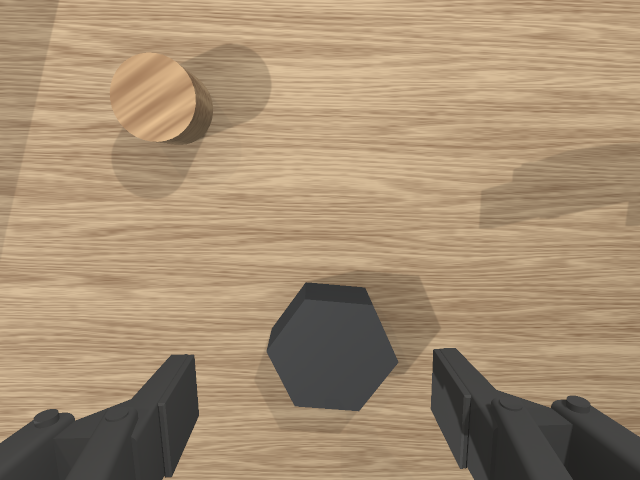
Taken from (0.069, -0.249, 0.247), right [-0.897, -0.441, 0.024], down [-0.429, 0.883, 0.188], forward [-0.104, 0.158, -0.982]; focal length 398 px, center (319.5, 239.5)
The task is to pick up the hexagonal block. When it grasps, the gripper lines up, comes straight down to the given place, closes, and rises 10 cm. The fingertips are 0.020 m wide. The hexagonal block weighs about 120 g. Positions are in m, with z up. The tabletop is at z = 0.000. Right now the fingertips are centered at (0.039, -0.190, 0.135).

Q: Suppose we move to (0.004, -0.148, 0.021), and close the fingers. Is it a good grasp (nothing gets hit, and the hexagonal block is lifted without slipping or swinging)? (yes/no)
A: no
